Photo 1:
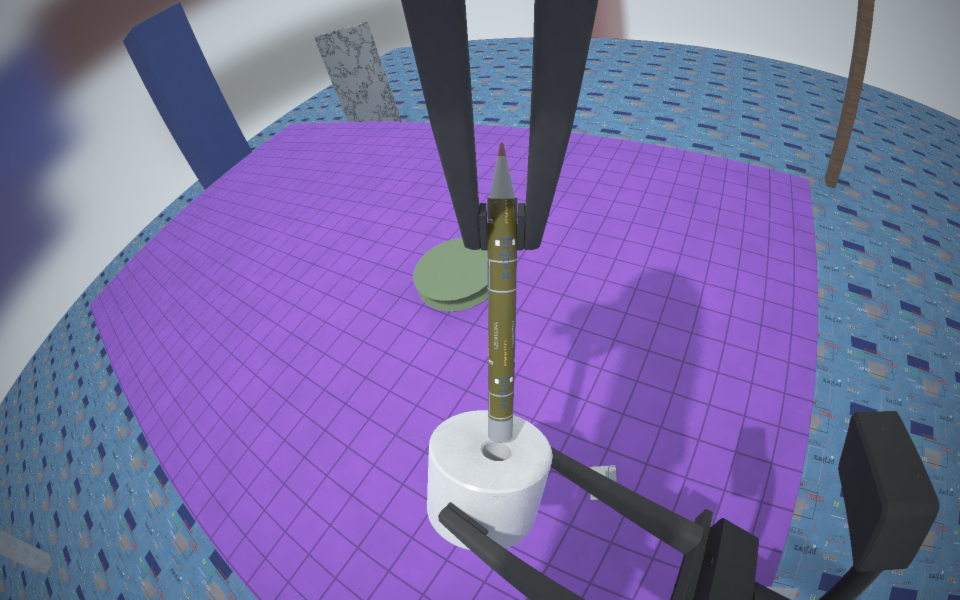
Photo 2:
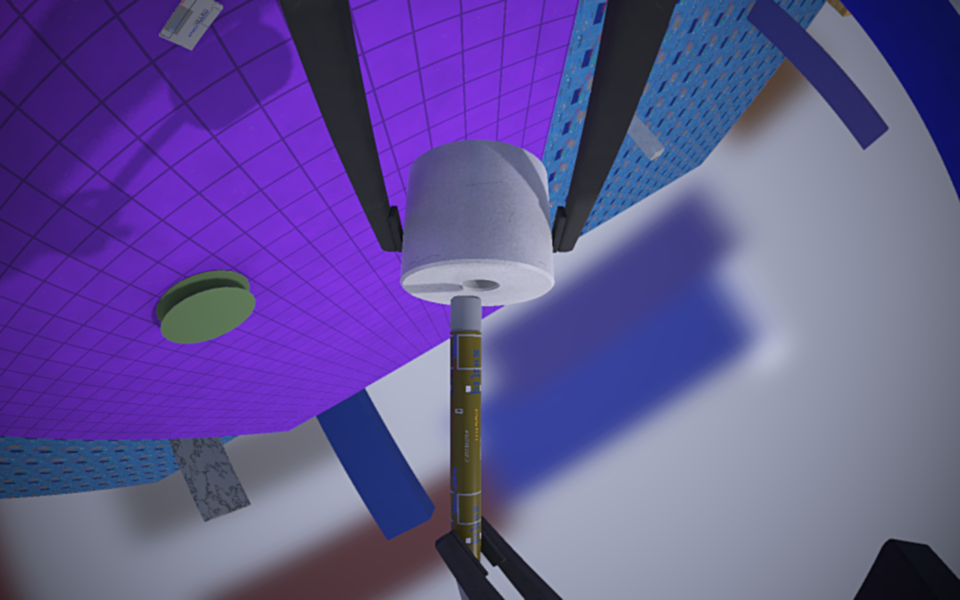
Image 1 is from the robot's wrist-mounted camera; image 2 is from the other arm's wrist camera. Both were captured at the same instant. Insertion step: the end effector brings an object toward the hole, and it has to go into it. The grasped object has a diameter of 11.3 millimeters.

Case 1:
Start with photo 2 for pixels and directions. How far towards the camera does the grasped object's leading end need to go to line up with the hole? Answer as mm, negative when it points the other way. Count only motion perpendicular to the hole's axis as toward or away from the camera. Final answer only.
2
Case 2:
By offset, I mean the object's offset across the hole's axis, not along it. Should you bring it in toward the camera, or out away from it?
In toward the camera
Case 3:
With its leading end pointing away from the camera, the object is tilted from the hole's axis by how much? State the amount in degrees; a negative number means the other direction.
-7
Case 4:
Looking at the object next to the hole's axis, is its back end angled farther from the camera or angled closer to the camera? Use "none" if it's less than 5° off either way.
farther
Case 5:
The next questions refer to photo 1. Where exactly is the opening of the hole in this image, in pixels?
(497, 450)
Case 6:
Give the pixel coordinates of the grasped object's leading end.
(500, 436)
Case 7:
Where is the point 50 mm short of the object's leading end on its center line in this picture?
(501, 338)
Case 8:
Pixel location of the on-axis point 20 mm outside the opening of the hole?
(502, 416)
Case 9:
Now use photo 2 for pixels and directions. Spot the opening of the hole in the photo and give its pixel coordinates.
(479, 285)
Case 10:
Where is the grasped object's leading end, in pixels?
(465, 297)
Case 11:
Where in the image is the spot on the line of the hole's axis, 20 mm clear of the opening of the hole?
(479, 340)
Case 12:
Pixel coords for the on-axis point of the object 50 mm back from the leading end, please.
(465, 433)
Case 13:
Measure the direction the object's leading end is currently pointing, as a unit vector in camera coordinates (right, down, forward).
[0.00, -0.99, 0.17]
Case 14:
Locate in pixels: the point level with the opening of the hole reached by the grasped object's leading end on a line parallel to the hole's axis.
(466, 287)
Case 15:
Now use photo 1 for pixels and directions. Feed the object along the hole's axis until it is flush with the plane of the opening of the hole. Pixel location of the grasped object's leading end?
(499, 442)
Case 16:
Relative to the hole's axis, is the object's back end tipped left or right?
left
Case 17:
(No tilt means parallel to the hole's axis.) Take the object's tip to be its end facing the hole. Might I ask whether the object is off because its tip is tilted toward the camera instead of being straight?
Yes
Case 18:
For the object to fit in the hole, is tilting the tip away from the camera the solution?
Yes
